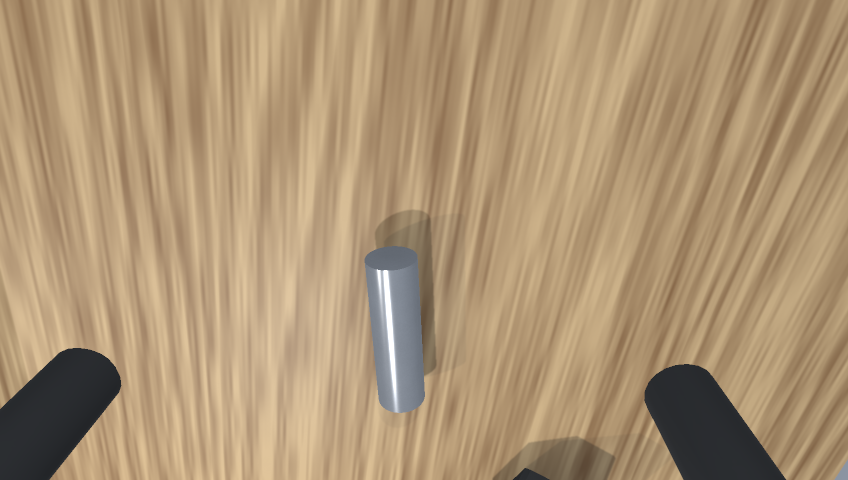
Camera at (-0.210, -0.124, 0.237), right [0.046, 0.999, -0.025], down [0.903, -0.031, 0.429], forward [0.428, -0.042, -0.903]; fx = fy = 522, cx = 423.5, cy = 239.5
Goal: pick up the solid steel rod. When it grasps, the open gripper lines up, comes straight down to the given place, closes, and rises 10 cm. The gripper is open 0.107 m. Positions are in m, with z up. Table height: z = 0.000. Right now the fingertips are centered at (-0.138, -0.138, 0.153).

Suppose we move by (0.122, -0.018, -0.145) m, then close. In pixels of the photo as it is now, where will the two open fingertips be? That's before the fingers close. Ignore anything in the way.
(297, 375) and (489, 380)

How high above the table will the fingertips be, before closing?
0.007 m

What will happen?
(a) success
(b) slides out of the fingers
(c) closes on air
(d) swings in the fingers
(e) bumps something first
a

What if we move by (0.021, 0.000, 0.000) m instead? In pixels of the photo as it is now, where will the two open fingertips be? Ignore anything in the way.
(151, 446) and (629, 461)

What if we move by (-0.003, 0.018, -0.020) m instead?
(240, 303) and (691, 314)

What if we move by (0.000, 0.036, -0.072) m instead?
(349, 226) and (677, 233)

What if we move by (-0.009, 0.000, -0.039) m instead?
(193, 249) and (594, 258)

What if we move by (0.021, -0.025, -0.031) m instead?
(119, 361) and (502, 372)
